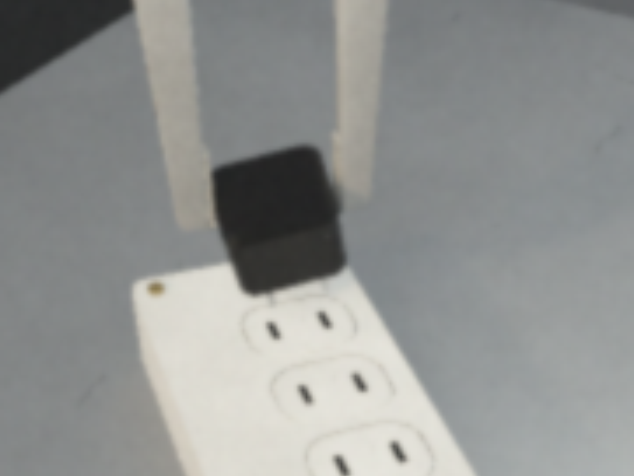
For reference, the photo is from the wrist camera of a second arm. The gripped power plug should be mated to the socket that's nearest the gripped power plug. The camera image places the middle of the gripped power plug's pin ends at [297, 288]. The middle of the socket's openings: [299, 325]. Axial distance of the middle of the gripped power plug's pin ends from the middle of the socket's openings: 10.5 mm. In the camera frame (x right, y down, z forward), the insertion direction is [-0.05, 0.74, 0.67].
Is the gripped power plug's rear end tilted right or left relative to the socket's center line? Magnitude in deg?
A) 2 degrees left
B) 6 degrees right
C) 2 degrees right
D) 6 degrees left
D
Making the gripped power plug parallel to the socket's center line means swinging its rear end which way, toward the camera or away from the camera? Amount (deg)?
Away, 26 degrees
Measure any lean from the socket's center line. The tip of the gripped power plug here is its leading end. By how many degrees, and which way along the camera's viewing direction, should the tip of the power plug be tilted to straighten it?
26° toward the camera
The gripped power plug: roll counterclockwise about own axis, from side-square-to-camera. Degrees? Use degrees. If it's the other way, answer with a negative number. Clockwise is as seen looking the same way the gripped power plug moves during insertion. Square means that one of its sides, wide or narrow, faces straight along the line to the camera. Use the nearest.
1
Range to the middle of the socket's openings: 30.9 cm
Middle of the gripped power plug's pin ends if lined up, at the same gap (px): [297, 289]
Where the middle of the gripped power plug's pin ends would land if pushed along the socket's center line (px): [298, 324]
